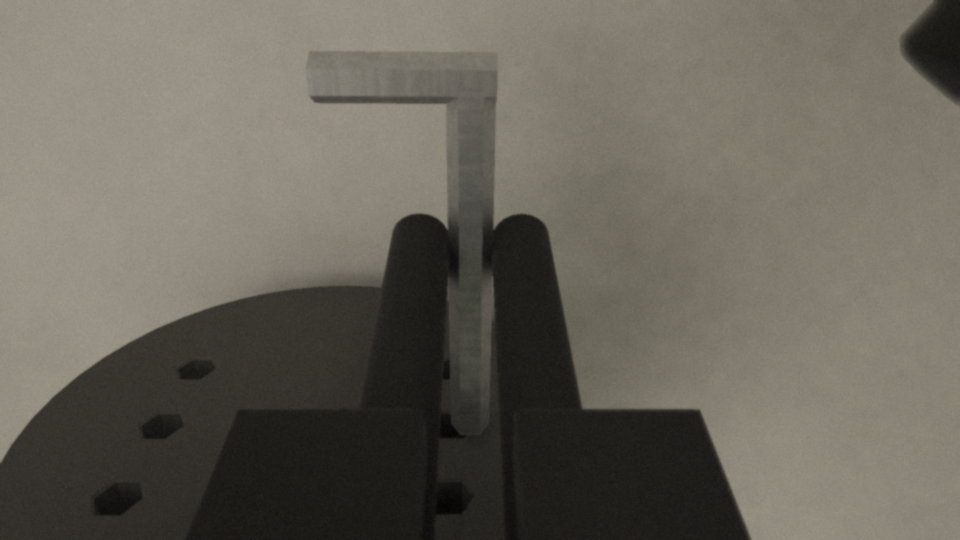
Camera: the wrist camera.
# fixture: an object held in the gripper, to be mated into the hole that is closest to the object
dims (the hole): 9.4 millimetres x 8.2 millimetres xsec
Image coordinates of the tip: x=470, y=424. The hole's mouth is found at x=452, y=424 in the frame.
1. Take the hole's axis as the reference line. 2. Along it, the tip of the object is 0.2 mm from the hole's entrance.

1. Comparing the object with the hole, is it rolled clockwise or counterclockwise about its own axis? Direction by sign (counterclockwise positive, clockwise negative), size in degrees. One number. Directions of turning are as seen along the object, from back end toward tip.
0
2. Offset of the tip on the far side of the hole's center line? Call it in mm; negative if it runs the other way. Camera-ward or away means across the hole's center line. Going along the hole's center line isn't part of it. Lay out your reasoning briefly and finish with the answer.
Tip at x=470, y=424, hole at x=452, y=424
Gap along the axis ≈ 0.2 mm
Pushed straight in, it lands at x=470, y=425
Its miss has a component of 1.5 px towards the camera
Scale that way ≈ 3.06 px/mm
Offset = 1.5 / 3.06 = 0.5 mm
=> -0.5
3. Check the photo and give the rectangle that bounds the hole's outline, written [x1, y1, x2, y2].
[432, 411, 472, 436]
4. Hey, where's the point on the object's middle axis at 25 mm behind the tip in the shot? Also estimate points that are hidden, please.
x=470, y=331
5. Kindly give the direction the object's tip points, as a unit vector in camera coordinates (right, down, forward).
[-0.01, 0.88, 0.48]
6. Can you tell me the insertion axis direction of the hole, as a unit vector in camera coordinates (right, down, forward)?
[-0.01, 0.88, 0.48]
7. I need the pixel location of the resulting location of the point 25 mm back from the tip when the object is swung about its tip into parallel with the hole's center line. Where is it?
x=470, y=331
